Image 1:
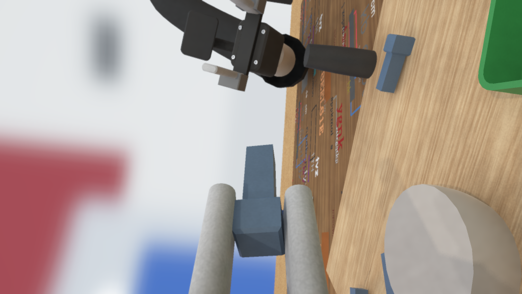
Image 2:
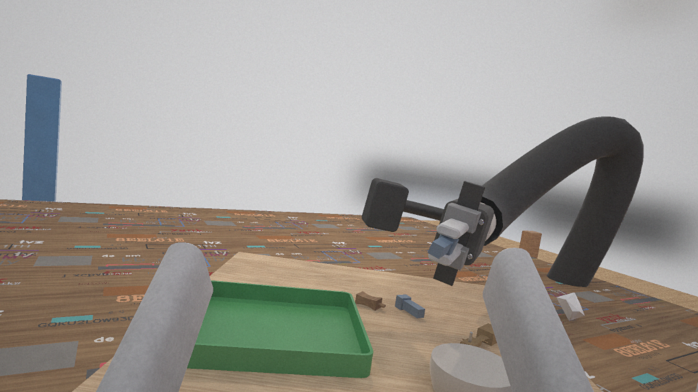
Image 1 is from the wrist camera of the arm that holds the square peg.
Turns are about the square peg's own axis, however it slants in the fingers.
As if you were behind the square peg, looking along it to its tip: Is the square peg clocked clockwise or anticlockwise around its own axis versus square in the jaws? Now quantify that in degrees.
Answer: 8° anticlockwise

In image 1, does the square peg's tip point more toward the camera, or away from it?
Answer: Away

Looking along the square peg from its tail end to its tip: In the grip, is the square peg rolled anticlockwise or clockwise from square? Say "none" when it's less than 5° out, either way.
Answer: Anticlockwise
